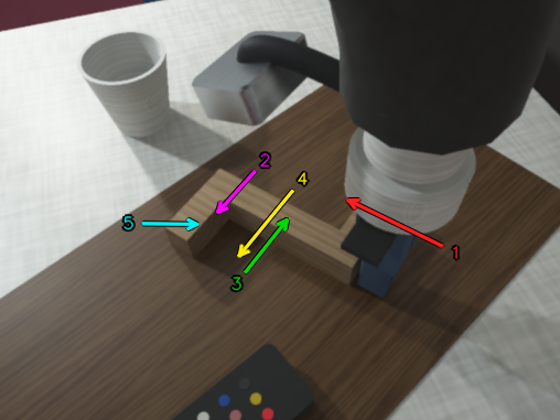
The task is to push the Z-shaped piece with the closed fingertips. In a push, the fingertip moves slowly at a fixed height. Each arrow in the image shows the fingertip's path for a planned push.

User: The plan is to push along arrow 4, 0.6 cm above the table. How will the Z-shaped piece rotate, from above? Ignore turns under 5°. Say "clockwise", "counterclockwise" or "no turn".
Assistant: counterclockwise
